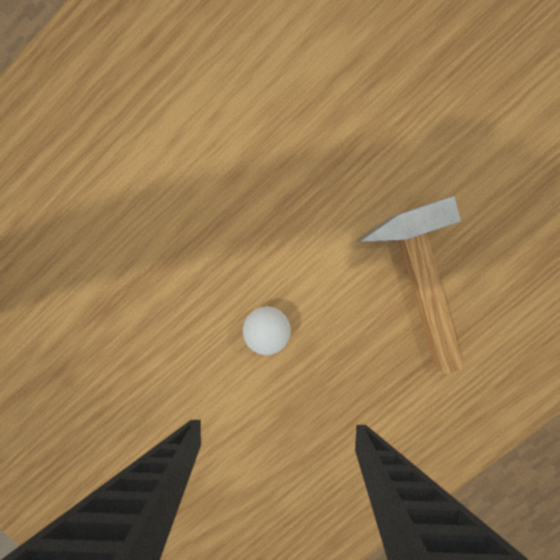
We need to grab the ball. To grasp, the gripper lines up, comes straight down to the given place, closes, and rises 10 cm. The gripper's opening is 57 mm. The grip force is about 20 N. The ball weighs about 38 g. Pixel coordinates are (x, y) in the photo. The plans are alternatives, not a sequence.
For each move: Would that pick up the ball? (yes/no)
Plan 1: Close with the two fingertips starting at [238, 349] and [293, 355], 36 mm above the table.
no
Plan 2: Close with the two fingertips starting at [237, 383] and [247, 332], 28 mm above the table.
no
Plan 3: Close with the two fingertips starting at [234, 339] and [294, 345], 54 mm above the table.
no
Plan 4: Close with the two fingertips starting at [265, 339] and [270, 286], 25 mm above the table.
no
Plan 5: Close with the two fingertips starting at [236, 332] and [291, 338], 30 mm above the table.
yes
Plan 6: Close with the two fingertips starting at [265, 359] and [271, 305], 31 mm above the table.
yes
